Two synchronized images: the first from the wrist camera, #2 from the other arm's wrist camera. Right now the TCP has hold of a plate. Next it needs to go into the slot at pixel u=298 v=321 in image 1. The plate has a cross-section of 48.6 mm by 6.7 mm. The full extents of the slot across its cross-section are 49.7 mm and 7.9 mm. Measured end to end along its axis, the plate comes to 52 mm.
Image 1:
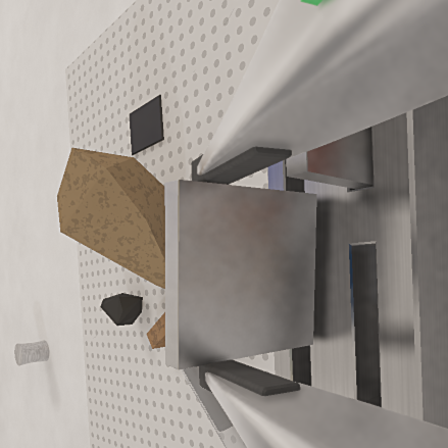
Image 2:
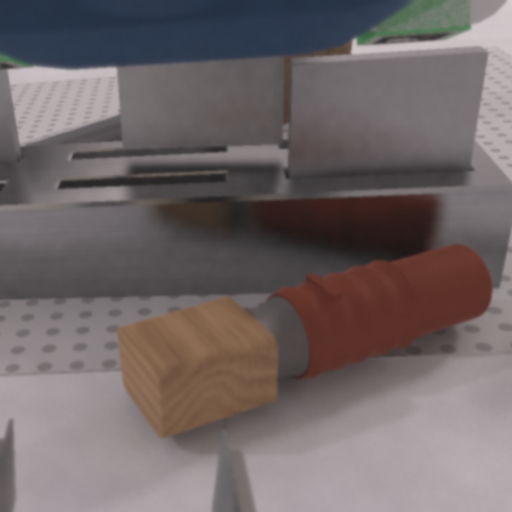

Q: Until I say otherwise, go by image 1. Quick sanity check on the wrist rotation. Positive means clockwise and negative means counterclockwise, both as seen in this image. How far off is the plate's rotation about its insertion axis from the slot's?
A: 5°

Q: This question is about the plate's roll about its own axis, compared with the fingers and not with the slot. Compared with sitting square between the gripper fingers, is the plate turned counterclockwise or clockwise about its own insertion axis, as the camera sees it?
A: Clockwise

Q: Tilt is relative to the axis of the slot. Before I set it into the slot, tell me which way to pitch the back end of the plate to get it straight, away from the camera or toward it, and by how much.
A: Toward the camera by 6°

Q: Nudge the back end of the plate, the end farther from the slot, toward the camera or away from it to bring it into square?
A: Toward the camera

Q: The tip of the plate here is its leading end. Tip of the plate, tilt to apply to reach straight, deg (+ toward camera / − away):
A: -6°

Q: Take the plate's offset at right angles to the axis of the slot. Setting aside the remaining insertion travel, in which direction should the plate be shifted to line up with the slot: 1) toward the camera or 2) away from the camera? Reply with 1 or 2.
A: 2

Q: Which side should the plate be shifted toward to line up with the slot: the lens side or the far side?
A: the far side

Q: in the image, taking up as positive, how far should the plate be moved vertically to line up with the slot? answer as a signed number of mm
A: -17 mm

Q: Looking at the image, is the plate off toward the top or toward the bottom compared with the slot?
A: It's off toward the top of the image.

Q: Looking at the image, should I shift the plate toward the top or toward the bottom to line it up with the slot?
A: Shift it toward the bottom of the image.
